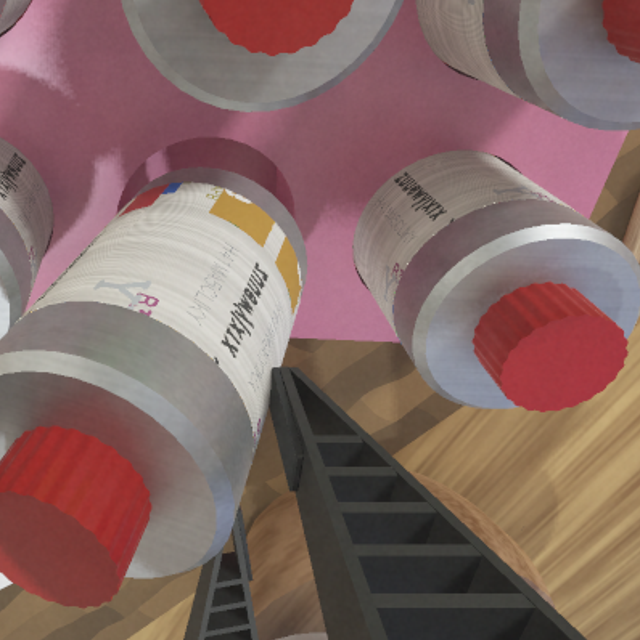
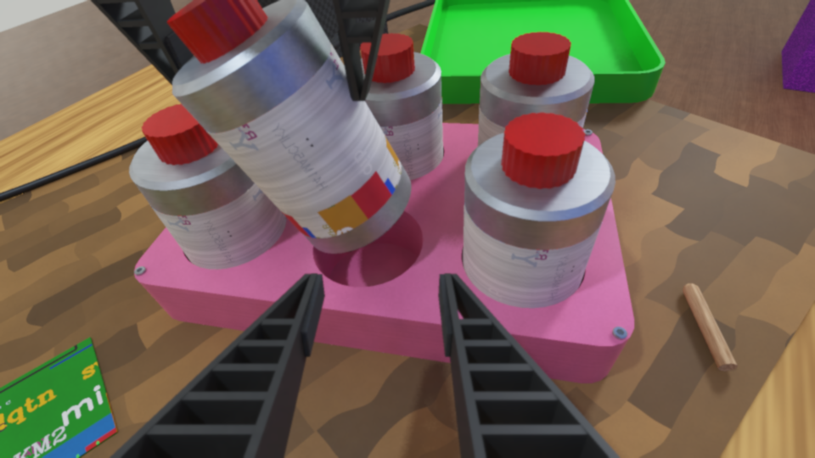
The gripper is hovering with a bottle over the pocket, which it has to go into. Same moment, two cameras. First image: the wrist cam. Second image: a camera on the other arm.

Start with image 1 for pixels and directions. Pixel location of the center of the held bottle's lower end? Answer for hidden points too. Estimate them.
[210, 256]

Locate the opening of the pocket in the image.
[205, 225]

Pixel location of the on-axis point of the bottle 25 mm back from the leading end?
[178, 311]

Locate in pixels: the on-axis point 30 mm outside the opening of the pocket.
[215, 280]

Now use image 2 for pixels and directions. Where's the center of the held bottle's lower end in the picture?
[360, 209]

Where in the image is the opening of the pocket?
[367, 241]

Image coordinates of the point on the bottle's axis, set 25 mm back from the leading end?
[326, 163]

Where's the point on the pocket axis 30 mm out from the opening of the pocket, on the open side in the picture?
[355, 188]

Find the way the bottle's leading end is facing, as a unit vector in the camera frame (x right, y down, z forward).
[0.43, 0.64, 0.64]

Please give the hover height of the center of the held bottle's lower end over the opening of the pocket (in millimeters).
19

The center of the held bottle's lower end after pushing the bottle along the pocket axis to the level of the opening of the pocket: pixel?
[367, 241]

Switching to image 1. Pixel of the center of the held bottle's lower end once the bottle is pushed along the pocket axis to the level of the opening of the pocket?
[205, 224]

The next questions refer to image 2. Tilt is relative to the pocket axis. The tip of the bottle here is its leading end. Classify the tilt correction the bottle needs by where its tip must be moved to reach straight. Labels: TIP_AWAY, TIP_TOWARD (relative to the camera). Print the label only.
TIP_AWAY

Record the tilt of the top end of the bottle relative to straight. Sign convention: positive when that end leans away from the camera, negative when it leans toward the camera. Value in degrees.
5°

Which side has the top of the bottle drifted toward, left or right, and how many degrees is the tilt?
Left, 19°

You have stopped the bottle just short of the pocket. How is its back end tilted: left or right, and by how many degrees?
Left, 19°
